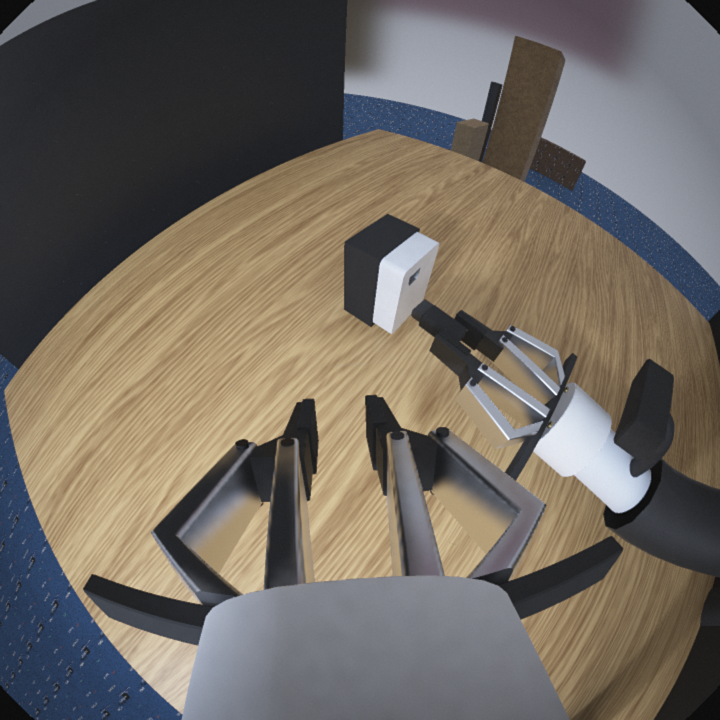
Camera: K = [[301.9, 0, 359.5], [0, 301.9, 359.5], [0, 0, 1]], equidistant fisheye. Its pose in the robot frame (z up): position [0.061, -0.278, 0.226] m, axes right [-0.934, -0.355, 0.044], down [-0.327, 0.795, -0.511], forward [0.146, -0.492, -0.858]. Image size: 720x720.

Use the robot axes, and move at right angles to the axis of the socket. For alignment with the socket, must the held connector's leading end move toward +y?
No
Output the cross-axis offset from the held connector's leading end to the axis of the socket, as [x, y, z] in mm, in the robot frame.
[-6.3, -19.5, 6.9]
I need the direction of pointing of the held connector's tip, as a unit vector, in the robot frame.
[0.92, -0.39, -0.01]
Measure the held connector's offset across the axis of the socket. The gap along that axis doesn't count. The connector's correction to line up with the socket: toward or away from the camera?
Away
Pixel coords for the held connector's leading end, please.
[417, 308]
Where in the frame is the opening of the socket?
[414, 277]
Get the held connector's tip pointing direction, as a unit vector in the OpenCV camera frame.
[-0.72, -0.61, 0.33]
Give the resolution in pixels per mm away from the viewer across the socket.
0.4
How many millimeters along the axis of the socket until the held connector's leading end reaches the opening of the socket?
17.3 mm
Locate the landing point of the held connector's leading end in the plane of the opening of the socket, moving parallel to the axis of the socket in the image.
[398, 297]
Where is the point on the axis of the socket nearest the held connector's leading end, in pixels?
[432, 288]
